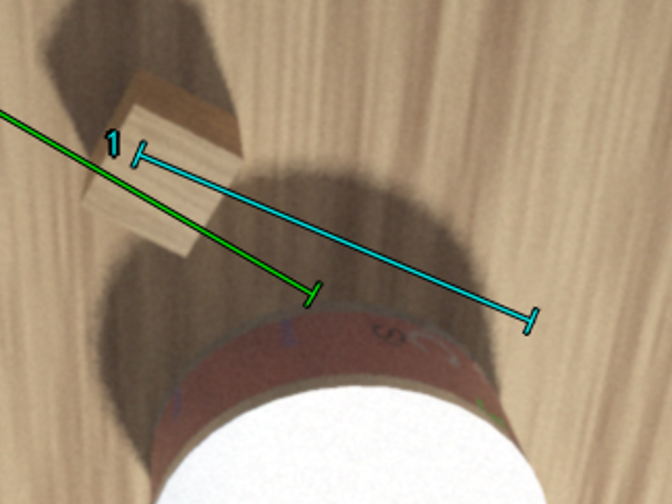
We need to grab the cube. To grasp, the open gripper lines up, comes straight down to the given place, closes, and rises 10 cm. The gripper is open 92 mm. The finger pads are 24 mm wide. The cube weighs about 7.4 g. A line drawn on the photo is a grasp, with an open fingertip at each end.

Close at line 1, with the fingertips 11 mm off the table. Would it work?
No.
